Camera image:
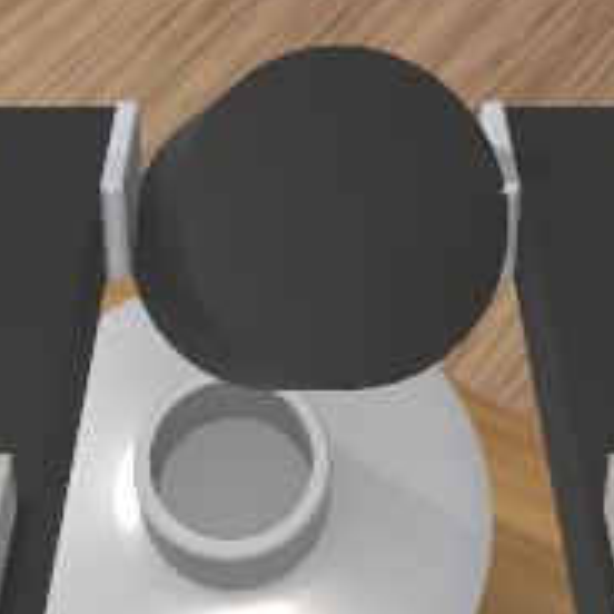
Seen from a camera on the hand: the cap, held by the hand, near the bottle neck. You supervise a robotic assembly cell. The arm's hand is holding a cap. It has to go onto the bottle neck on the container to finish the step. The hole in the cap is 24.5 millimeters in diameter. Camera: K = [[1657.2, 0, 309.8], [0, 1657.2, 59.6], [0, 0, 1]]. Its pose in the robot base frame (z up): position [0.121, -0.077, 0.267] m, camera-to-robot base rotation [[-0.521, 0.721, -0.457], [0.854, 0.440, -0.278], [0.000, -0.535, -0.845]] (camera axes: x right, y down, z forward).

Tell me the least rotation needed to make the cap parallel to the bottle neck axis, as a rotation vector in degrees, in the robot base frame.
[24, -9, 0]
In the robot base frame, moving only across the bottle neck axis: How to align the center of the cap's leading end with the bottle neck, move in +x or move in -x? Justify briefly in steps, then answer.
Move right ≈ -6.4 mm, along [-0.60, 0.80, 0.00]
Move away from the camera ≈ -6.9 mm, along [-0.80, -0.60, 0.00]
x: -6.4 × -0.6 + -6.9 × -0.8 = 9.4 mm
Answer: +x
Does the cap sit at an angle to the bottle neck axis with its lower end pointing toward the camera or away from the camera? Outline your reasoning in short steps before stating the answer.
Lower end at (274, 240)
20 mm back along its center line: (333, 219)
If it were straight, that would be at (270, 138)
The difference has a component of 75.1 px toward the camera
At about 10.27 px/mm, that's 75.1 / 10.27 = 7.3 mm
Its back end leans asin(7.3 / 20) = 21° that way, so its lower end points away from the camera
Answer: away
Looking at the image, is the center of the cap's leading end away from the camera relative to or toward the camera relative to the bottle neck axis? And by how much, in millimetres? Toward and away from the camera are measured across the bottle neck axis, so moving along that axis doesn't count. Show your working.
Lower end at (274, 240), bottle neck at (231, 458)
Gap along the axis ≈ 41.7 mm
Pushed straight on, it lands at (281, 396)
Its miss has a component of 57.0 px away from the camera
Scale that way ≈ 8.23 px/mm
Offset = 57.0 / 8.23 = 6.9 mm
Answer: away, 6.9 mm
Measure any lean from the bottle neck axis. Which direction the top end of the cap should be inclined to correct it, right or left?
It should be inclined to the left.
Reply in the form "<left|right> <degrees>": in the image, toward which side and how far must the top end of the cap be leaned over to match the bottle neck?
left 14
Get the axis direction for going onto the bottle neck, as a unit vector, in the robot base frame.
[0.00, 0.00, -1.00]
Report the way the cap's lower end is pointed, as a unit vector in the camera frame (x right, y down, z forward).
[-0.27, 0.19, 0.94]
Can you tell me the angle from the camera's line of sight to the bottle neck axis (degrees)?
19°
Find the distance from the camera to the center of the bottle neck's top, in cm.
19.7 cm
